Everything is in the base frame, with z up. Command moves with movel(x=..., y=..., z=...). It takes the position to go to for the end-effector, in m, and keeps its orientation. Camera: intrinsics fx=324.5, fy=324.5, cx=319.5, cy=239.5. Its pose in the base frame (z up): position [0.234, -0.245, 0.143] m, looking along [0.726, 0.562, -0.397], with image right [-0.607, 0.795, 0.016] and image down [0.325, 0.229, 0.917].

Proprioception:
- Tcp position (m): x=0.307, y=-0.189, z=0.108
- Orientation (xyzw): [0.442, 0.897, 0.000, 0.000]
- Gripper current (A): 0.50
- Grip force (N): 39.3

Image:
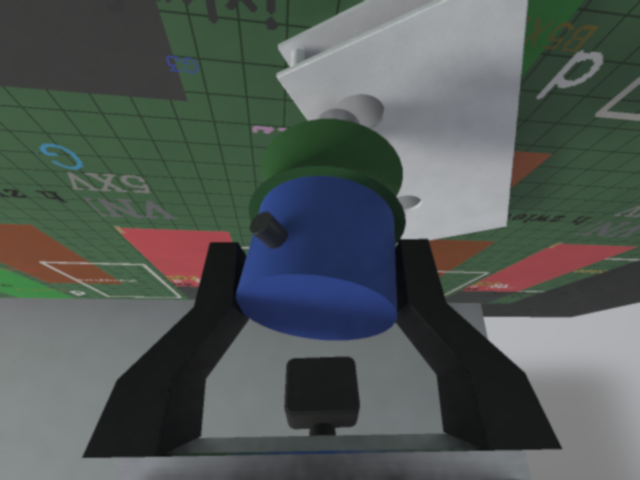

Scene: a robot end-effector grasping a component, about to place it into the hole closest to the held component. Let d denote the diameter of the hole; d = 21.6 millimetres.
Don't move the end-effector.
movel(x=0.307, y=-0.189, z=0.108)
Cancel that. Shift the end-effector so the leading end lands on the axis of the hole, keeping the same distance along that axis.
movel(x=0.299, y=-0.184, z=0.108)
